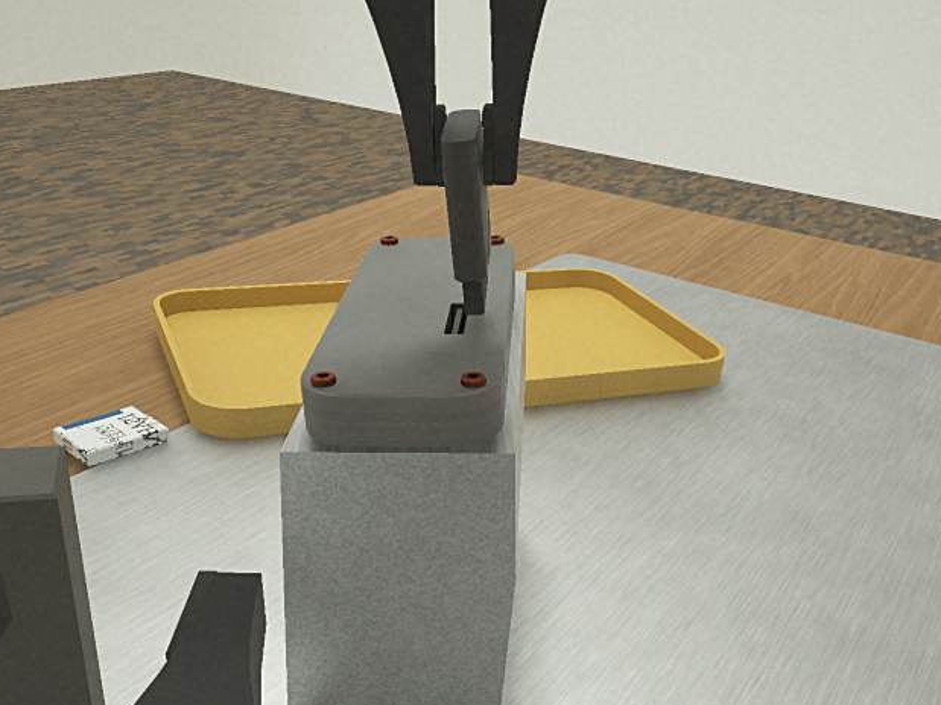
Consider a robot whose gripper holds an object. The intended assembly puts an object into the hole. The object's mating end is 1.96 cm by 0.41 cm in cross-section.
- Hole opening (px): [457, 318]
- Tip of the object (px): [477, 296]
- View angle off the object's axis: 67.3°
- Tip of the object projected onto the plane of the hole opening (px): [477, 322]
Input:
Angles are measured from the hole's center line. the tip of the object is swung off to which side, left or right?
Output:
right
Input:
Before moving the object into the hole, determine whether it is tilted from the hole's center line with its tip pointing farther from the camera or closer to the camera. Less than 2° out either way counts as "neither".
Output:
Farther
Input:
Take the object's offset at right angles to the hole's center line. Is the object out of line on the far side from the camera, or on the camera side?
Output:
On the camera side, 3 mm.
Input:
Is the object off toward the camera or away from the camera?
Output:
toward the camera
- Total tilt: 5.3°
